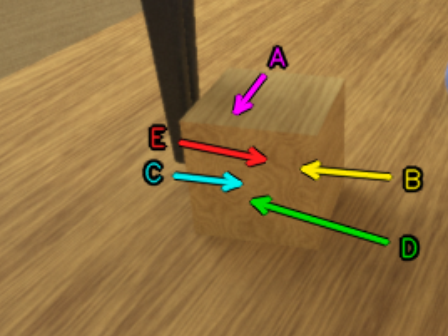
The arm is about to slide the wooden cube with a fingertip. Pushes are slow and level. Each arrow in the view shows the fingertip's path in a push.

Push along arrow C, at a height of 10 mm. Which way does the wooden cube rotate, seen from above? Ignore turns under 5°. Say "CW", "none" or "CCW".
none

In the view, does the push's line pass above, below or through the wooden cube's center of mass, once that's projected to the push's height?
Through it

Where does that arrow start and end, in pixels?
From (175, 175) to (238, 183)
